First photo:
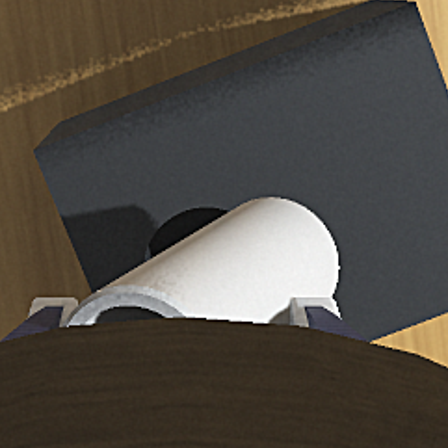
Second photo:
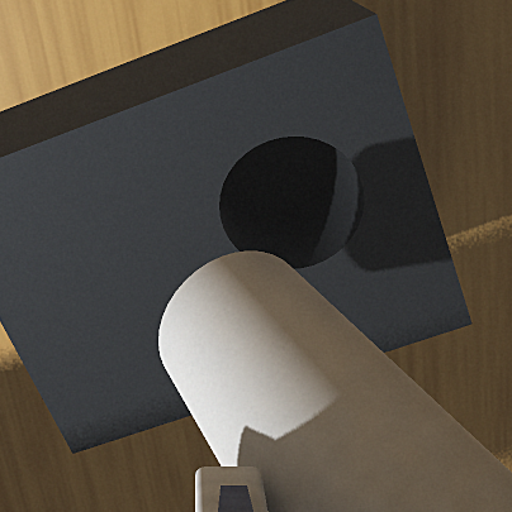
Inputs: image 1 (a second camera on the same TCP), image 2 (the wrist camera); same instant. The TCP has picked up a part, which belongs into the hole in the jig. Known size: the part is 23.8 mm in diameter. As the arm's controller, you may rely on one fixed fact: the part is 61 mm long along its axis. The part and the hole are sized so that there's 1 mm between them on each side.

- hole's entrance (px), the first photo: [206, 268]
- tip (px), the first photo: [273, 262]
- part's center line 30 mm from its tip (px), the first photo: [218, 309]
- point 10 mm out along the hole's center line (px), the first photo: [207, 282]
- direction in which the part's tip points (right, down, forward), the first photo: [0.36, -0.10, 0.93]
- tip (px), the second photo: [234, 324]
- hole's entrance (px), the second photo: [291, 204]
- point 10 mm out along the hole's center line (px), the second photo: [300, 229]
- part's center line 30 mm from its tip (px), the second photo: [351, 471]
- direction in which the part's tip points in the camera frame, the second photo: [-0.36, -0.30, 0.88]
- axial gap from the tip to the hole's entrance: 24.8 mm
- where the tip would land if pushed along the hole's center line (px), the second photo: [224, 246]
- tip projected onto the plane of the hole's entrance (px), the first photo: [263, 229]
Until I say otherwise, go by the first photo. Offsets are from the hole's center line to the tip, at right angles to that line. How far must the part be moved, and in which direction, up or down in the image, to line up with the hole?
8.1 mm down
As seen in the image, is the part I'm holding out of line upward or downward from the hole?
upward
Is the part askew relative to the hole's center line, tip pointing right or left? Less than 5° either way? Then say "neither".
right
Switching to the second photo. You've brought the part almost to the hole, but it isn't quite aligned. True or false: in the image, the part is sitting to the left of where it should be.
True
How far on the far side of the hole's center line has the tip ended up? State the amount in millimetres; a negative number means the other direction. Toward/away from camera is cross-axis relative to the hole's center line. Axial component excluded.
+5.1
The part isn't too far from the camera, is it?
Yes, it is.
